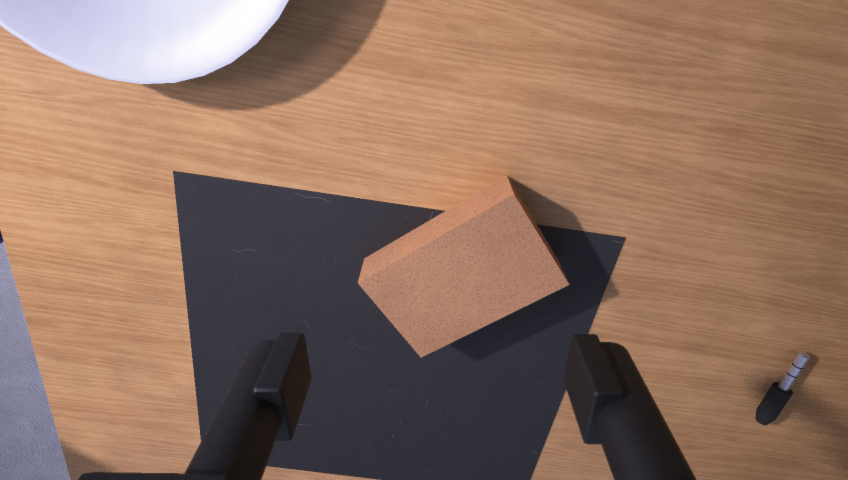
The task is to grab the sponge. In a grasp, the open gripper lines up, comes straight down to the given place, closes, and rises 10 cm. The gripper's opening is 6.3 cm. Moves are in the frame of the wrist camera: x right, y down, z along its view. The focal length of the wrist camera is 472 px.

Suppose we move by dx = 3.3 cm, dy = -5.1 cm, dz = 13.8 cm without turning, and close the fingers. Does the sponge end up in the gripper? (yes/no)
no
